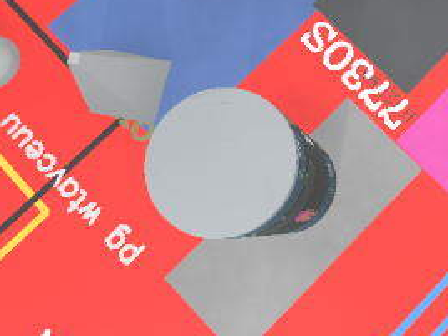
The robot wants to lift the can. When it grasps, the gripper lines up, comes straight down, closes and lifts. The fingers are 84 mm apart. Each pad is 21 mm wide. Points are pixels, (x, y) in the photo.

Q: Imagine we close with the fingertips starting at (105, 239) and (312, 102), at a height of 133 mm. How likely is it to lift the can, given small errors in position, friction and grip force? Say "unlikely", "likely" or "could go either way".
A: could go either way
